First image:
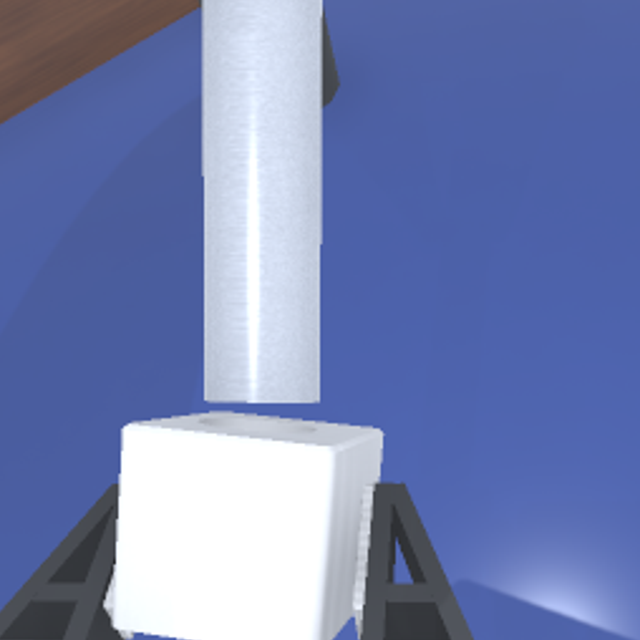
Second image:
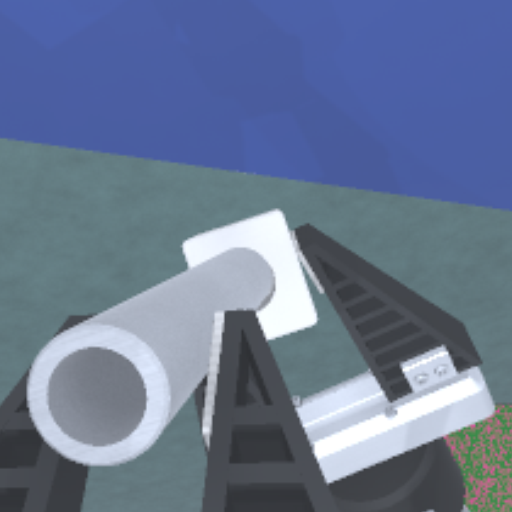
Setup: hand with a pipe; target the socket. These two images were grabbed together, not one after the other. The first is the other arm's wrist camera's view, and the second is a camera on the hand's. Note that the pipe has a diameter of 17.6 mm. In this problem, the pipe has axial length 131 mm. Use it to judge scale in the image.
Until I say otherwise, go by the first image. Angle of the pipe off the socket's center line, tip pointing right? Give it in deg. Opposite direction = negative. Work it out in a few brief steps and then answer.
Tip at (262, 401)
50 mm back along its center line: (263, 69)
If it were straight, that would be at (287, 66)
The difference has a component of 24.6 px left
At about 6.83 px/mm, that's 24.6 / 6.83 = 3.6 mm
Its tail end leans asin(3.6 / 50) = 4° that way, so its tip points right
Answer: 4

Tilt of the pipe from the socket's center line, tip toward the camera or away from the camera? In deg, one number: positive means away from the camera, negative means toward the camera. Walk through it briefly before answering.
Tip at (262, 401)
50 mm back along its center line: (263, 69)
If it were straight, that would be at (287, 66)
The difference has a component of 5.0 px away from the camera
At about 2.12 px/mm, that's 5.0 / 2.12 = 2.4 mm
Its tail end leans asin(2.4 / 50) = 3° that way, so its tip points toward the camera
Answer: -3
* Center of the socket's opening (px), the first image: (258, 425)
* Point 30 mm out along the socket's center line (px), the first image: (272, 225)
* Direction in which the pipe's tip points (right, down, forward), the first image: [-0.01, 1.00, 0.08]
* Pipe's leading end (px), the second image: (240, 278)
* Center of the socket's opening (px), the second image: (244, 283)
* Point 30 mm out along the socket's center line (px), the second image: (239, 296)
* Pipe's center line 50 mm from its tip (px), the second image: (210, 303)
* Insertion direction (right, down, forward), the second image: [-0.02, -0.09, 1.00]
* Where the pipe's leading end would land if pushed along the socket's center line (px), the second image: (241, 277)
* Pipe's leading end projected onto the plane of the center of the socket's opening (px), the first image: (261, 424)

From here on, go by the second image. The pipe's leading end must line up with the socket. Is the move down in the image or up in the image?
Down

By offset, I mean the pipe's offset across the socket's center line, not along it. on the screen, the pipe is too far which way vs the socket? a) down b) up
b
